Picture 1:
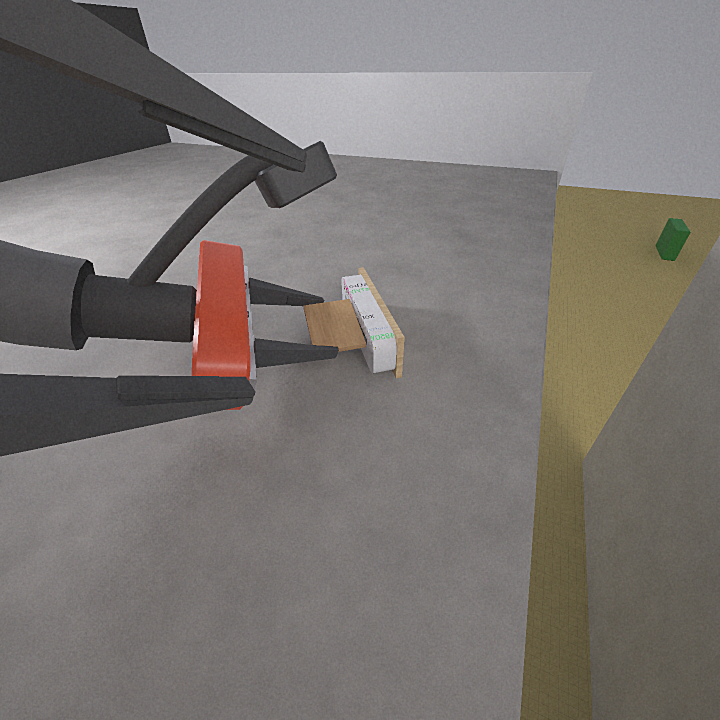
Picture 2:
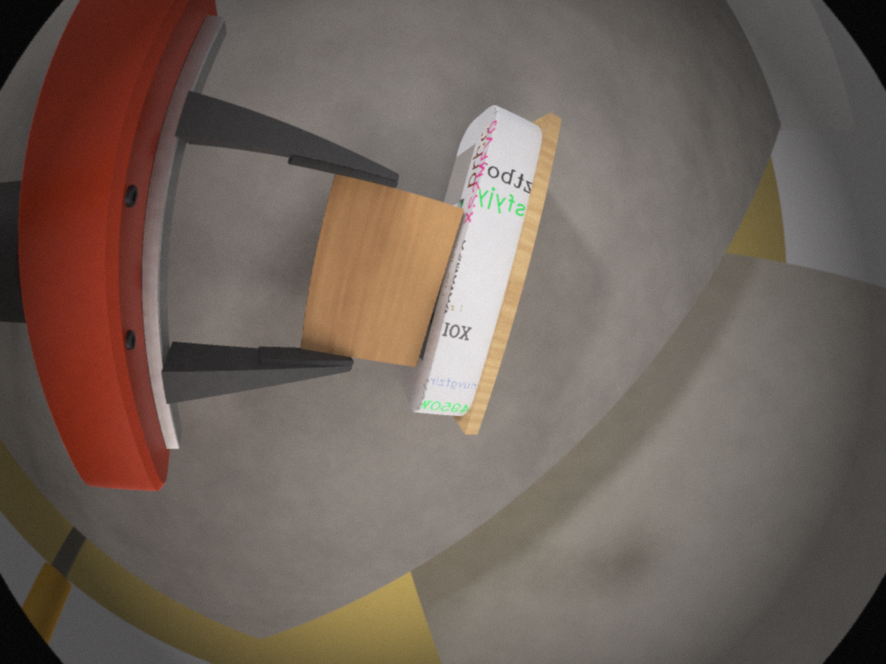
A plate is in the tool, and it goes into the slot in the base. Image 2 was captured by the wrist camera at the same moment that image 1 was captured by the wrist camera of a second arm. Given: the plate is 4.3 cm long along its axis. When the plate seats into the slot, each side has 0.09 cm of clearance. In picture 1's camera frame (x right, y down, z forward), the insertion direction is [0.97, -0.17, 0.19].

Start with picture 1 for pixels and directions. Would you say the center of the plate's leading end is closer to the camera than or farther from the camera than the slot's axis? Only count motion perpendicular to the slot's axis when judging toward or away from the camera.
closer
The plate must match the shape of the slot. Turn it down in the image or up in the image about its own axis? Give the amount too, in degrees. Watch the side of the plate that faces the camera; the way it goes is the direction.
8° up
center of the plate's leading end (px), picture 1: (357, 321)
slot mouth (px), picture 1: (358, 322)
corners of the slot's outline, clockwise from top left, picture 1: (350, 302), (366, 339), (366, 345), (350, 307)
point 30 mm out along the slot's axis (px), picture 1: (324, 327)
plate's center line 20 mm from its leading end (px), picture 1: (334, 325)
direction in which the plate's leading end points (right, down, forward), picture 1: [0.97, -0.17, 0.19]
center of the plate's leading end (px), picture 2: (437, 290)
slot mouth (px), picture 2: (440, 279)
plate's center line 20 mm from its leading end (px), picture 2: (381, 278)
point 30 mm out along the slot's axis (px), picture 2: (357, 260)
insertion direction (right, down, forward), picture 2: [0.92, 0.17, 0.35]
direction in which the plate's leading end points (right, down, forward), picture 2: [0.92, 0.17, 0.35]
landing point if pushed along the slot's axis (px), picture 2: (440, 291)
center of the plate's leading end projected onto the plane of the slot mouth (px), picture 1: (359, 321)
